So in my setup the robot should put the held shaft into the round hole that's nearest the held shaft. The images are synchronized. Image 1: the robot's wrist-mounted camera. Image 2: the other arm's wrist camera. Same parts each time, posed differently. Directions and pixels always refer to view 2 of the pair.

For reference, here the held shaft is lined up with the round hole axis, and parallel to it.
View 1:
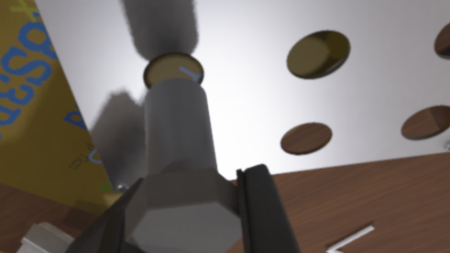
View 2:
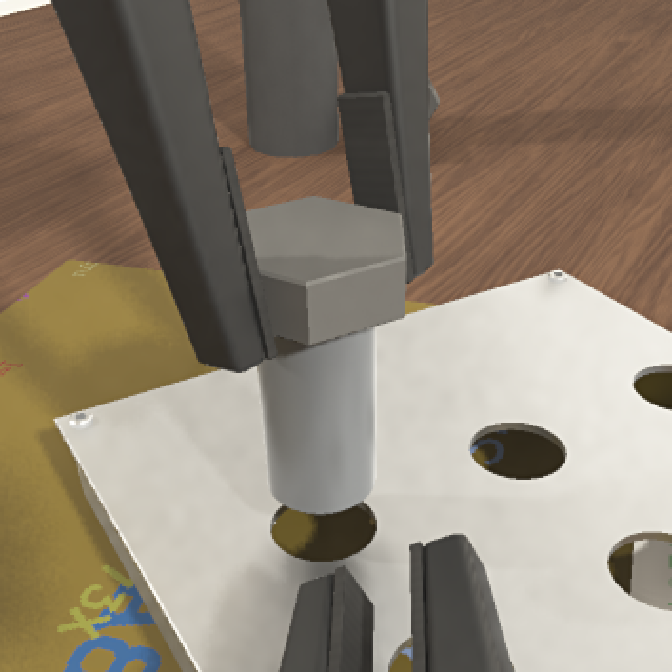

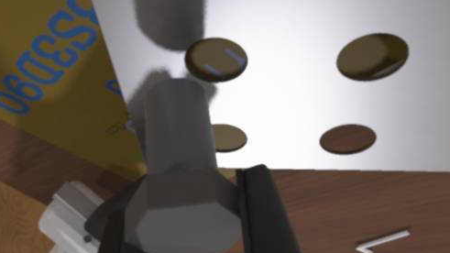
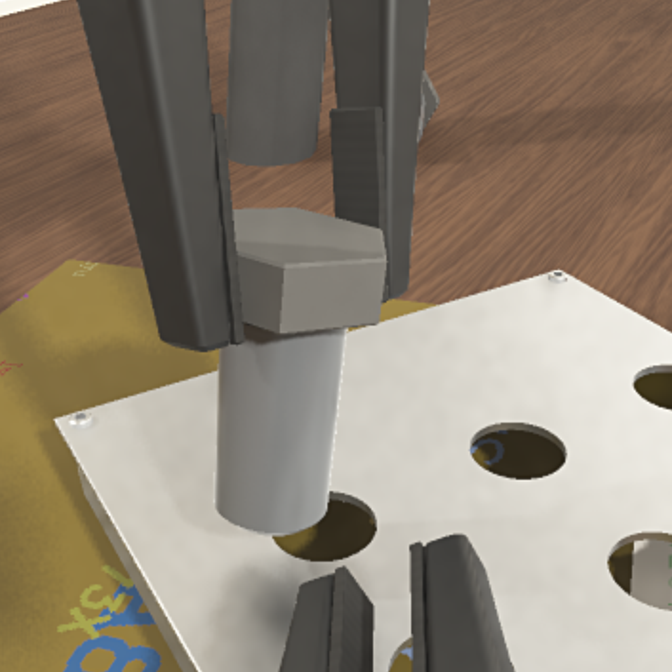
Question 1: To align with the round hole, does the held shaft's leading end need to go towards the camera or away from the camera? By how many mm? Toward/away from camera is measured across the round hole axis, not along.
away, 10 mm
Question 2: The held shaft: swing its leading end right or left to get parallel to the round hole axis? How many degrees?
right, 7.7°
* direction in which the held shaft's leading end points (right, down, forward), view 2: [-0.11, 0.86, 0.50]
